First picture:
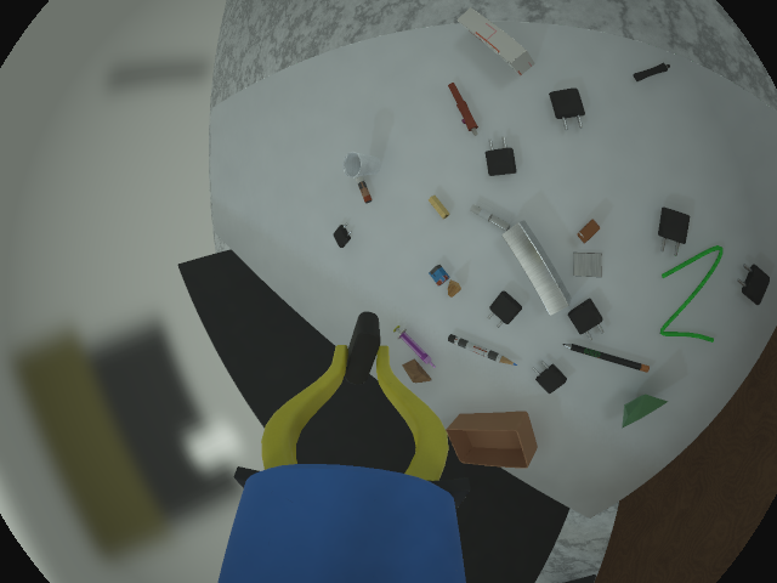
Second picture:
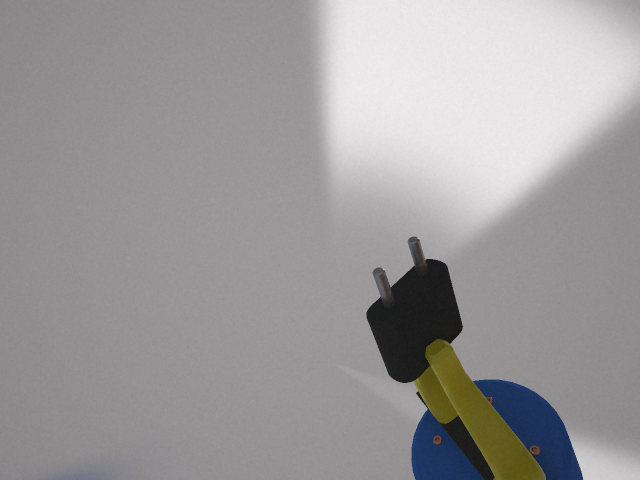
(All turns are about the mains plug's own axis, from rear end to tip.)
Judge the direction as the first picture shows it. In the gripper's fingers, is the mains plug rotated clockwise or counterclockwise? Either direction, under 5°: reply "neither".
Clockwise
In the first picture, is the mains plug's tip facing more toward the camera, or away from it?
Away
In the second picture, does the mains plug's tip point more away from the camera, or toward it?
Toward
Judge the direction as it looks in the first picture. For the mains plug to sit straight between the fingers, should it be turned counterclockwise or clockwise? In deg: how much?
Counterclockwise, 18°
